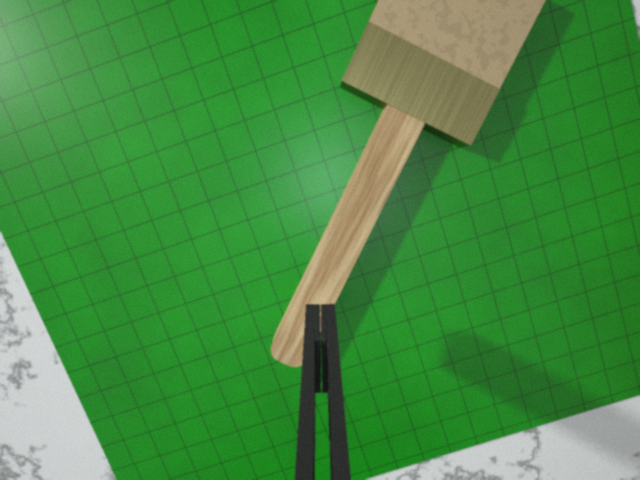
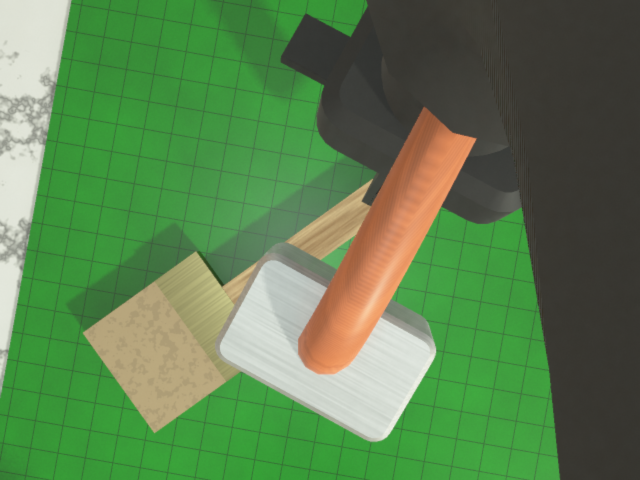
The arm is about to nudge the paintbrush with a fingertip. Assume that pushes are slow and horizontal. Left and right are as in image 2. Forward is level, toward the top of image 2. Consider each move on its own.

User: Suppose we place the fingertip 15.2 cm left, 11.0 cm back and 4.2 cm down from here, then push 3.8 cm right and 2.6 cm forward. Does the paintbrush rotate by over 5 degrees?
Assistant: No.

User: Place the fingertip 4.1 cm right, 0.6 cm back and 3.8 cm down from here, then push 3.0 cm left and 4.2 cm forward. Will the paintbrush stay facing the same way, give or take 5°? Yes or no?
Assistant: No

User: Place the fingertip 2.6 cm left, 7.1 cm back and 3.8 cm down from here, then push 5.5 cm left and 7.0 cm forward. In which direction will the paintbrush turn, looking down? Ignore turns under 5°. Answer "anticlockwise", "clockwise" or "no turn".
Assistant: anticlockwise

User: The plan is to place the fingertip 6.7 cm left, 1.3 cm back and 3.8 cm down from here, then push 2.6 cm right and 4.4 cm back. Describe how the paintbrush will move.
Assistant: It slides, and turns clockwise by about 25° (seen from above).

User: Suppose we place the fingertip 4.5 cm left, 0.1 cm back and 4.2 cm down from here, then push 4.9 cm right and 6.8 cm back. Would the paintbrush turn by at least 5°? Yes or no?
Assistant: Yes

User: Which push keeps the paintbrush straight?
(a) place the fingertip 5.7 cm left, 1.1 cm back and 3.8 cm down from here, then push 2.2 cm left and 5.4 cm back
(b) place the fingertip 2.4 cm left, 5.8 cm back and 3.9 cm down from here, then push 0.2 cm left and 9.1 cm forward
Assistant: (a)

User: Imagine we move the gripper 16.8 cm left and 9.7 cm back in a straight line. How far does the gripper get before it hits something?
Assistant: All the way

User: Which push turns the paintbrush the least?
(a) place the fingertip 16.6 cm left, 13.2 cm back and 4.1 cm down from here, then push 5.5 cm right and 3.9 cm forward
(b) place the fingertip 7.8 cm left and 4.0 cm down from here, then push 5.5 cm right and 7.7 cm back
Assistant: (a)

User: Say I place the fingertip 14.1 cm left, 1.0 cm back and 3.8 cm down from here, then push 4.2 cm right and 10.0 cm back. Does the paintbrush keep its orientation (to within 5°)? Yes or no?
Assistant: No

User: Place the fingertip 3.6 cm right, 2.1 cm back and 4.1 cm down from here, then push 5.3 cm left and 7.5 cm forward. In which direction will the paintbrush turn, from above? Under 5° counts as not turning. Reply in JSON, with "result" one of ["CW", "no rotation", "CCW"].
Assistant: {"result": "CCW"}
